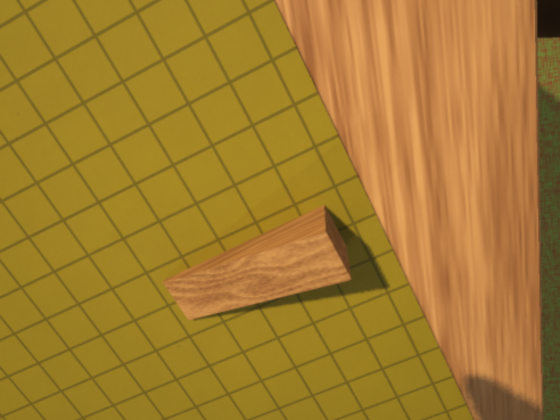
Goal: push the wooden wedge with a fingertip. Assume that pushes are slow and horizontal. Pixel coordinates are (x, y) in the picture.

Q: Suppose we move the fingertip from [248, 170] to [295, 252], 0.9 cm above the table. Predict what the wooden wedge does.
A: It slides, and turns clockwise by about 25° (seen from above).
